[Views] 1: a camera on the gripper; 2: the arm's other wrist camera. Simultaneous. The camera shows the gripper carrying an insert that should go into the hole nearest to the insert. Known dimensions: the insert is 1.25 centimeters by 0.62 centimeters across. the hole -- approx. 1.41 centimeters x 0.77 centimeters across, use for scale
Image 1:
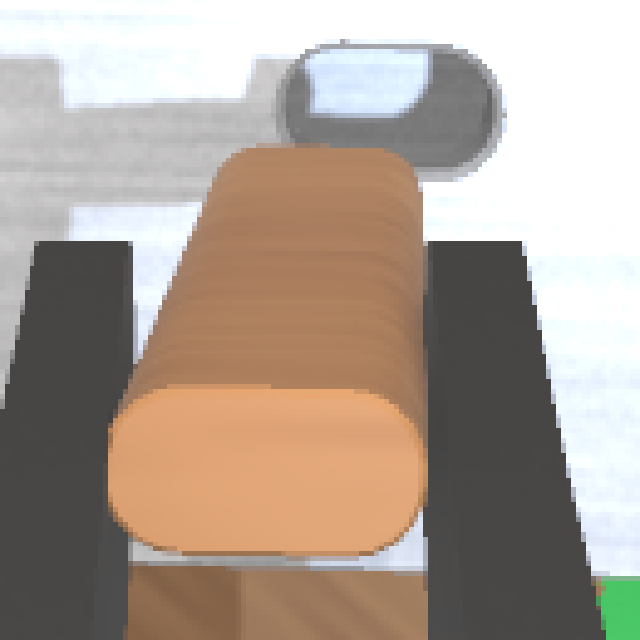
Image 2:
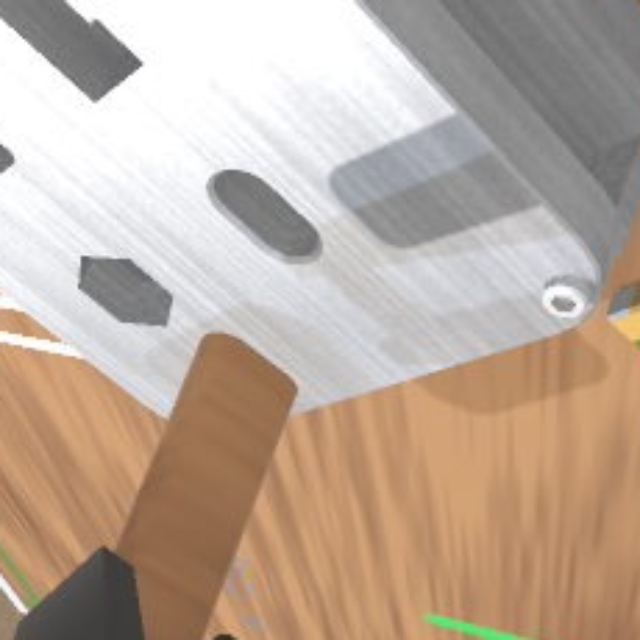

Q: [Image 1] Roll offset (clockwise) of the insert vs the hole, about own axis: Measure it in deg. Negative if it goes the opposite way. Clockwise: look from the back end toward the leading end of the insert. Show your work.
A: Across its leading end, its midline runs from (211, 197) to (422, 200)
Matched to the hole, that would run from (211, 195) to (422, 203)
So it's rolled about 1° anticlockwise
Answer: -1
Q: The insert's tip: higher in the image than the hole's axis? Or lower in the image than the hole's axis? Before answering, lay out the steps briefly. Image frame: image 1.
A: Leading end at (316, 199), hole at (389, 111)
Gap along the axis ≈ 17.2 mm
Pushed straight in, it lands at (316, 141)
Its miss has a component of 30.0 px toward the bottom of the picture
Scale that way ≈ 15.51 px/mm
Offset = 30.0 / 15.51 = 1.9 mm
Answer: lower
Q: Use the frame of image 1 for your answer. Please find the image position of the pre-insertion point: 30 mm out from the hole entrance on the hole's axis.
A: (409, 215)
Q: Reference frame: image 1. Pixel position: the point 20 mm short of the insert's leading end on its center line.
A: (299, 288)
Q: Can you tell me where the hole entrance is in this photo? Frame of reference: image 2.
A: (264, 218)
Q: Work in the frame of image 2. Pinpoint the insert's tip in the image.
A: (250, 365)
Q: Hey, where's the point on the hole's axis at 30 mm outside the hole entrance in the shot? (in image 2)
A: (160, 440)
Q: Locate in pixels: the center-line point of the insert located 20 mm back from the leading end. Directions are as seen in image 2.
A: (186, 525)
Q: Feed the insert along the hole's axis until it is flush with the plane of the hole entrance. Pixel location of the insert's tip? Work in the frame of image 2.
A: (306, 240)
